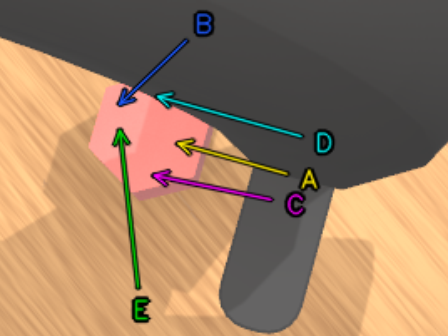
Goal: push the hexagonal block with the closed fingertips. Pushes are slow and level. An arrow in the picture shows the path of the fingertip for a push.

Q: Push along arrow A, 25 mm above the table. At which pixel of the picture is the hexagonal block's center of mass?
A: (153, 138)

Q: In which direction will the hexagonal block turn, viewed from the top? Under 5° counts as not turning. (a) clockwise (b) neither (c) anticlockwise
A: b
